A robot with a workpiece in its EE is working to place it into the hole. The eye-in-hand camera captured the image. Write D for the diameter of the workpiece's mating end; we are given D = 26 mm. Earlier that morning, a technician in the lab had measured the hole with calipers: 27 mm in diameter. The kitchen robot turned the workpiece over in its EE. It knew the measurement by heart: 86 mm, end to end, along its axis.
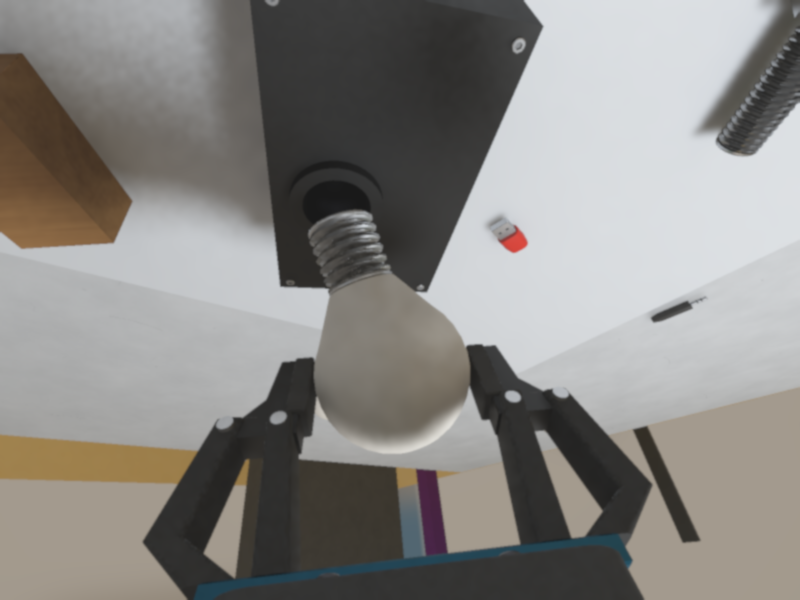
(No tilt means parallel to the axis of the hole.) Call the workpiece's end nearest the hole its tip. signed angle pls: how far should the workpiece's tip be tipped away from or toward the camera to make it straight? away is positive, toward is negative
+24°
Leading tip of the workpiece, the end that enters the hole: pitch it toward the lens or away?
Away
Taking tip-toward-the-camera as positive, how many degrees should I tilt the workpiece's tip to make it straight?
-24 degrees
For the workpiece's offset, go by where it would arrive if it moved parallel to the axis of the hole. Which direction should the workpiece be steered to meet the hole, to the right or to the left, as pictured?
It should be steered to the left.
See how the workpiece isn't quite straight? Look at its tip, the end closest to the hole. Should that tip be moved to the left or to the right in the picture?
Right
